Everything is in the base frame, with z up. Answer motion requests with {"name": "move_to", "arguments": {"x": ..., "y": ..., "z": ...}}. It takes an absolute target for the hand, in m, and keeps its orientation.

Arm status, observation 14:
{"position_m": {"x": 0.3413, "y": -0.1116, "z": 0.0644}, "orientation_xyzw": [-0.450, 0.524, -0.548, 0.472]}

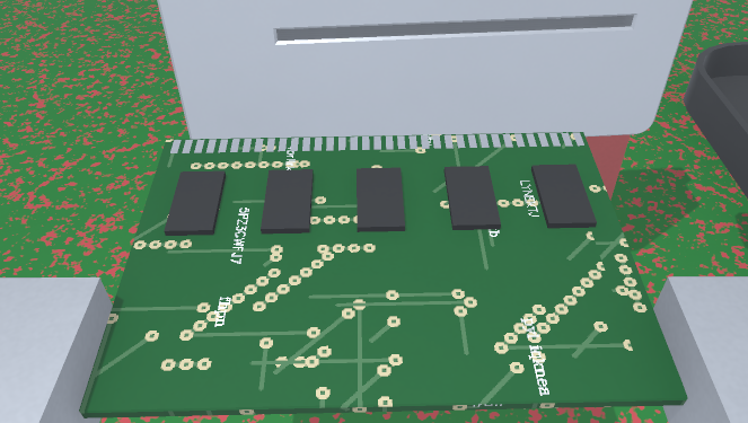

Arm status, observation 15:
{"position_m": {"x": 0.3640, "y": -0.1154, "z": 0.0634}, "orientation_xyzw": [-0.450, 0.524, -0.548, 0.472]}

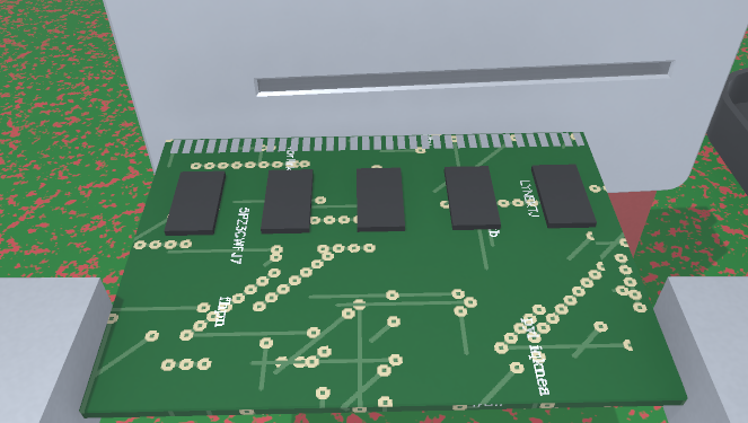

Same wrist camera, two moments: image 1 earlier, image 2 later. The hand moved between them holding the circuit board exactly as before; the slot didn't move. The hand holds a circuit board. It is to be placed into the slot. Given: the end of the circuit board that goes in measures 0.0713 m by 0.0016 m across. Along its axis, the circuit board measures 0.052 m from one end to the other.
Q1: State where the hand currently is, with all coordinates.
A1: {"x": 0.3640, "y": -0.1154, "z": 0.0634}
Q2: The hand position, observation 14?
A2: {"x": 0.3413, "y": -0.1116, "z": 0.0644}
